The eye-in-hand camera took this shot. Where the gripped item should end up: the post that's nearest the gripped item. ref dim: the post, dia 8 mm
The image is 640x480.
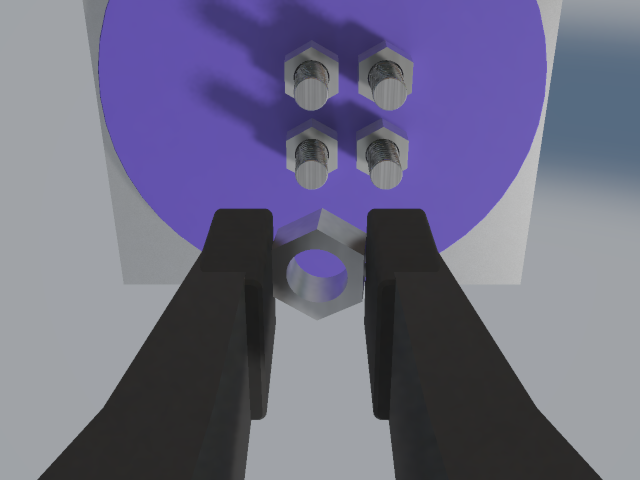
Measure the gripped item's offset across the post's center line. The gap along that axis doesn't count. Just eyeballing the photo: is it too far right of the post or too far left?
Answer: It's too far right.

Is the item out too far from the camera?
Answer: Yes

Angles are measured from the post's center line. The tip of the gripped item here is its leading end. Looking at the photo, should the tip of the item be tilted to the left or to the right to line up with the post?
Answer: To the left.

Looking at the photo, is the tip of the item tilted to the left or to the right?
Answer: To the right.

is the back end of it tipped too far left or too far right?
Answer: left
